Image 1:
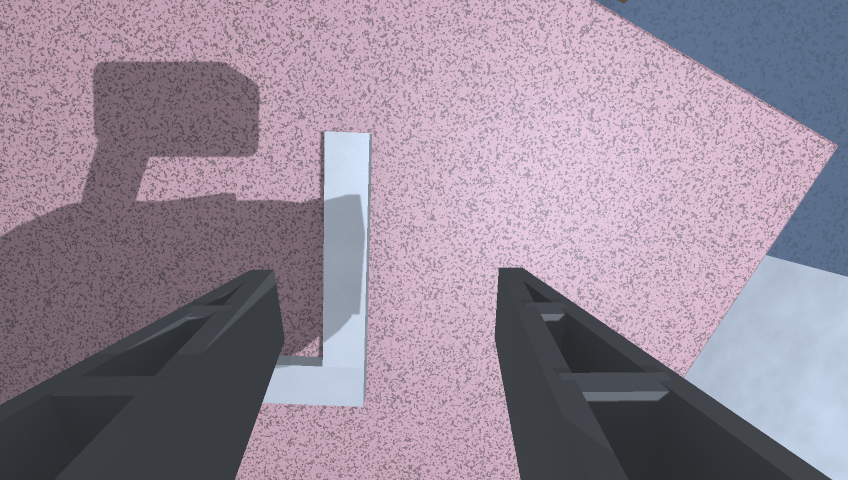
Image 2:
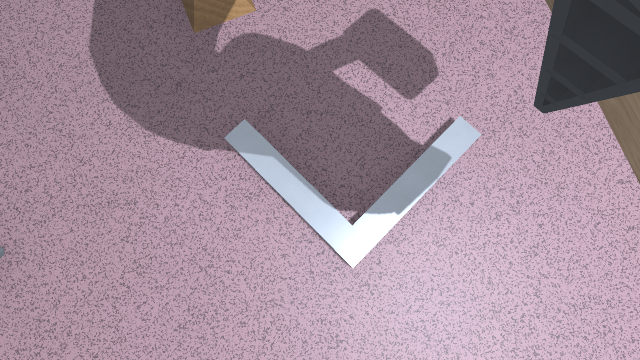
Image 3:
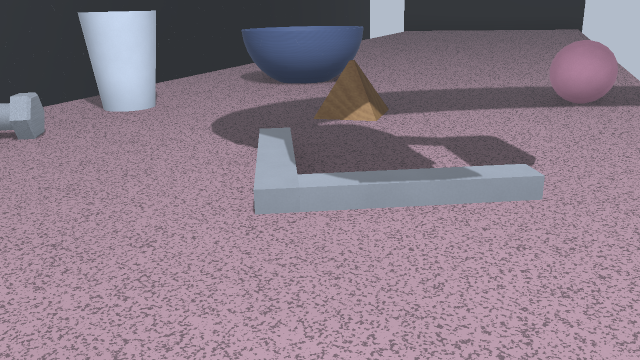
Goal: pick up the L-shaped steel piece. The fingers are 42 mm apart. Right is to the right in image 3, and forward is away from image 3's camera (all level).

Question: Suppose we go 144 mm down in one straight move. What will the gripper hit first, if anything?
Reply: The L-shaped steel piece
